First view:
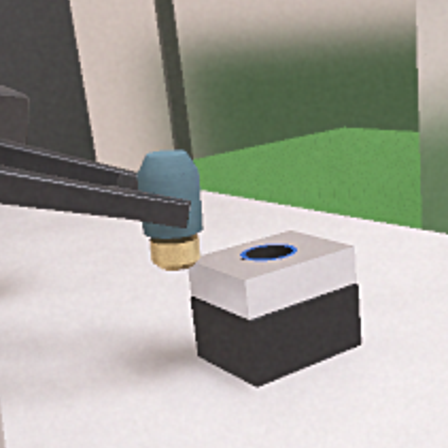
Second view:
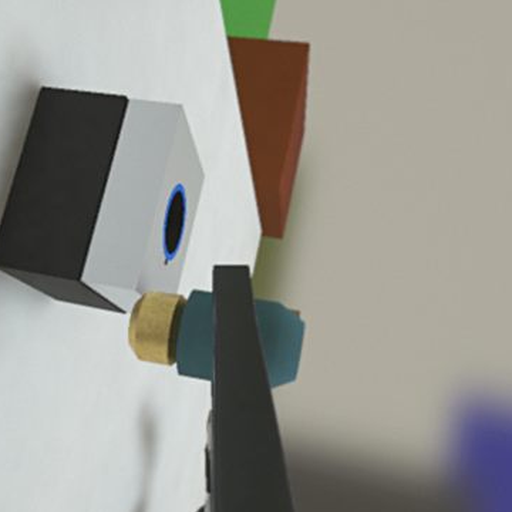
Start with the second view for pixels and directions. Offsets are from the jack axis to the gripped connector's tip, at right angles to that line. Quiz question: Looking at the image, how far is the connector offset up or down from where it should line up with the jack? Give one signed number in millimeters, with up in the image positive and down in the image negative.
-29.7 mm
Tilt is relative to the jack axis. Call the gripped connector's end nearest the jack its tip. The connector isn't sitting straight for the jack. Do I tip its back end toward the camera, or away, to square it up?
Toward
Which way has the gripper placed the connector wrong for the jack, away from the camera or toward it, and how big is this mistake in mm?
Toward the camera, 21.9 mm.
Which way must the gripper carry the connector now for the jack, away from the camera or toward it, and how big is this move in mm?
Away from the camera, 21.9 mm.
